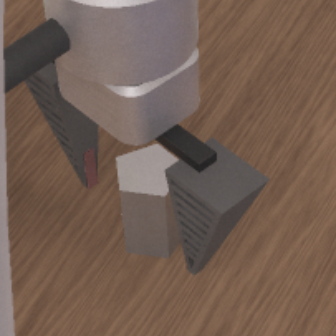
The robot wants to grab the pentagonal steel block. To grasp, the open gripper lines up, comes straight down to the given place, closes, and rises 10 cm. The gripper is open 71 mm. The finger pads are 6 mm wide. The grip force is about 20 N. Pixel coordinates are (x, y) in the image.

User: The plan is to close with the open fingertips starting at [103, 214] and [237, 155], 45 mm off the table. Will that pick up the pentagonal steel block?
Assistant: No.
